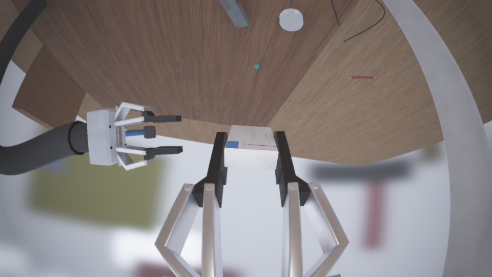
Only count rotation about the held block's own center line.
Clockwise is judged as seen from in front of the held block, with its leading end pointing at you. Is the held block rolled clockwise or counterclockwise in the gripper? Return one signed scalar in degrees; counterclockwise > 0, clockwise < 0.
5
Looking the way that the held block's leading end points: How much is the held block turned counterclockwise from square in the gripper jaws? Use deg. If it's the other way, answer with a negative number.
-5
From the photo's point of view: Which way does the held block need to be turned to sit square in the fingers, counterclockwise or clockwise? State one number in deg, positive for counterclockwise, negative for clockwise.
5
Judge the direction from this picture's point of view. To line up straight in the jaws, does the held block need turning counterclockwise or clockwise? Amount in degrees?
counterclockwise, 5 degrees
